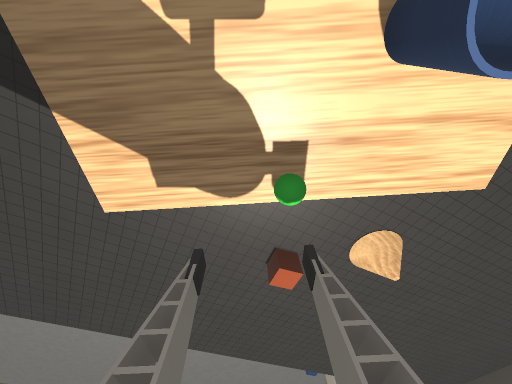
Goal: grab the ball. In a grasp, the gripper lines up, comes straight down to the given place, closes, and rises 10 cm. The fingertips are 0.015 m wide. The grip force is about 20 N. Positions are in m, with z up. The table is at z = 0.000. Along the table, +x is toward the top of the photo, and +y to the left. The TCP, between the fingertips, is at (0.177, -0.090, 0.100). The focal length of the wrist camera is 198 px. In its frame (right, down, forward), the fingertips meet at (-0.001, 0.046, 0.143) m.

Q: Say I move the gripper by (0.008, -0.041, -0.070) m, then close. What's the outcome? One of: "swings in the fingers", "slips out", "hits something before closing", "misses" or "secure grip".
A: slips out

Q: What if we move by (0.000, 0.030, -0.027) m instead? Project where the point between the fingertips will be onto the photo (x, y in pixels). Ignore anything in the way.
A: (218, 231)

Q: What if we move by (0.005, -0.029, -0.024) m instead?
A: (288, 227)

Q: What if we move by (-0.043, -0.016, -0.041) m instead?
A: (269, 254)

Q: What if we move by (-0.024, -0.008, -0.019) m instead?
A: (262, 257)
